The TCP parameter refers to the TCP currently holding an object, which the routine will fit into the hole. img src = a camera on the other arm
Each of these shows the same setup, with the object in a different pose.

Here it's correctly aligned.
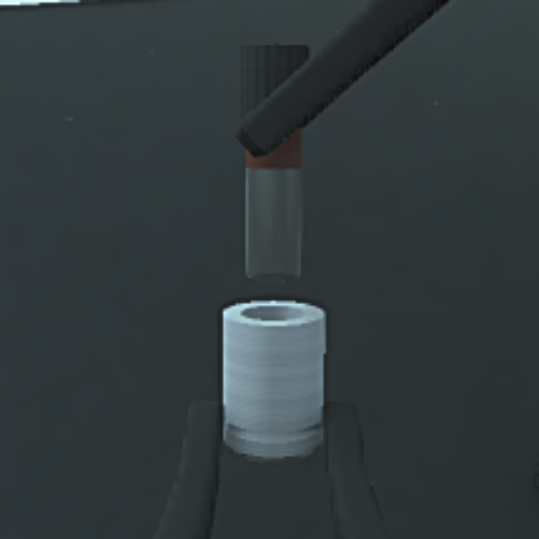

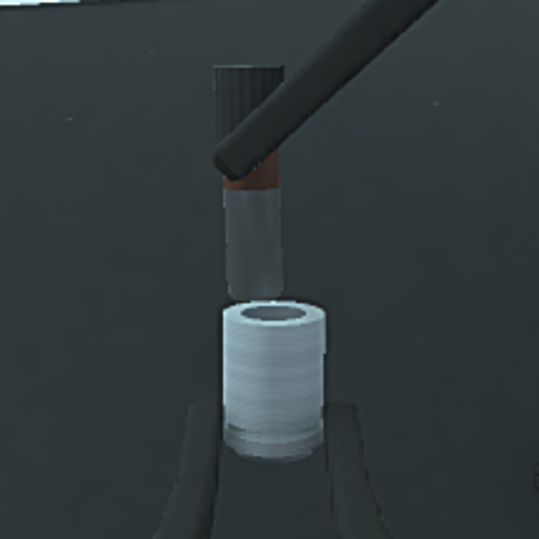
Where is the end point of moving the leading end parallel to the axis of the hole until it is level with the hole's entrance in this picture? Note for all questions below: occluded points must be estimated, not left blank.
[255, 311]
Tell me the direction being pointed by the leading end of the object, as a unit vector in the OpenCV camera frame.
[0.02, 0.98, 0.20]

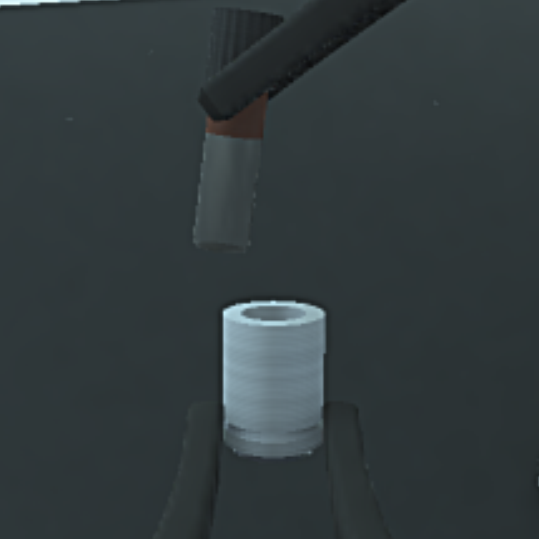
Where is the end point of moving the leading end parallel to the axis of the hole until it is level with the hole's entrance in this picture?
[220, 314]
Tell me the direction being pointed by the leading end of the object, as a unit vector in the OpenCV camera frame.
[-0.13, 0.98, 0.15]

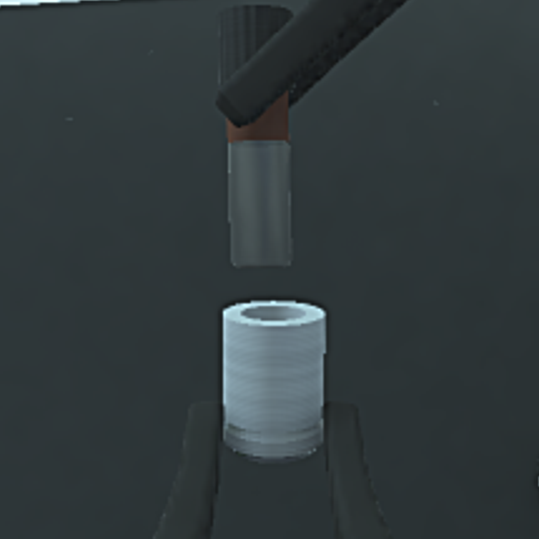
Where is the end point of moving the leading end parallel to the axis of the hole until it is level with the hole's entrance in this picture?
[261, 335]
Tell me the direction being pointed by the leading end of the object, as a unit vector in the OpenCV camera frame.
[0.03, 1.00, -0.01]

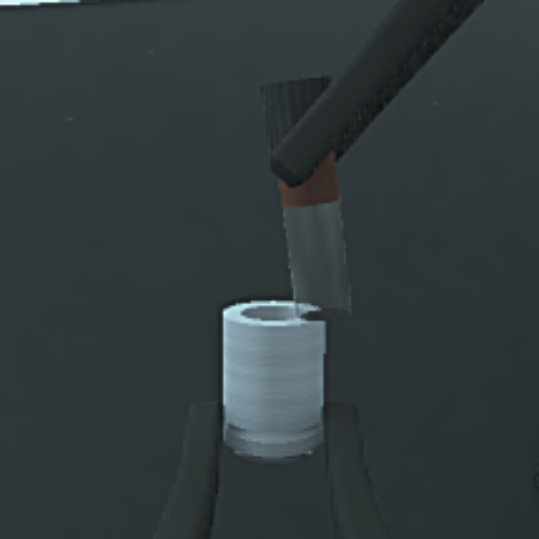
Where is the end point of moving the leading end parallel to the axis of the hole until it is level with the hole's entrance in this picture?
[324, 318]
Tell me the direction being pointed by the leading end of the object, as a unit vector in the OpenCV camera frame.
[0.12, 0.99, 0.12]
